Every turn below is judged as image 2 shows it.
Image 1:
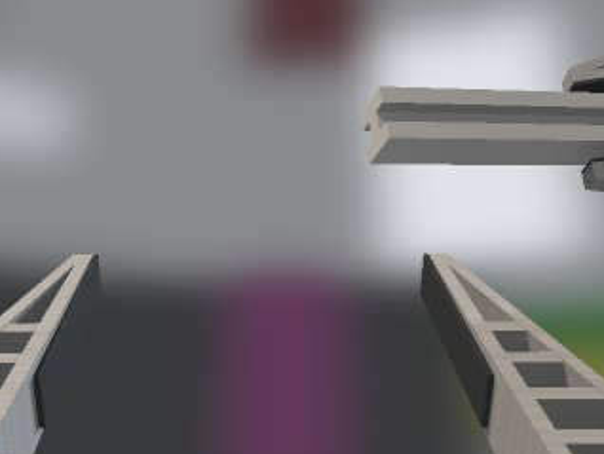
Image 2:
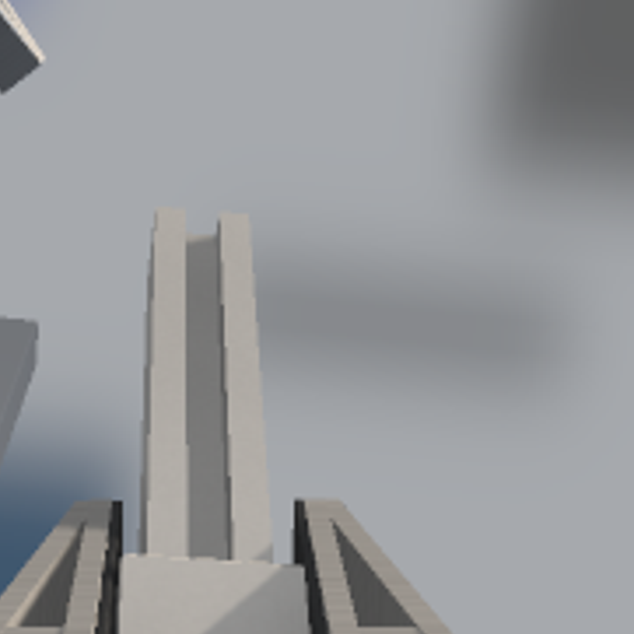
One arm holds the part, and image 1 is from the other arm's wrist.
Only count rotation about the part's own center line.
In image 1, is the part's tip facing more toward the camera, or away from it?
toward
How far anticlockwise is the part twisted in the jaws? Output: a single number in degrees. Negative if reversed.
-7
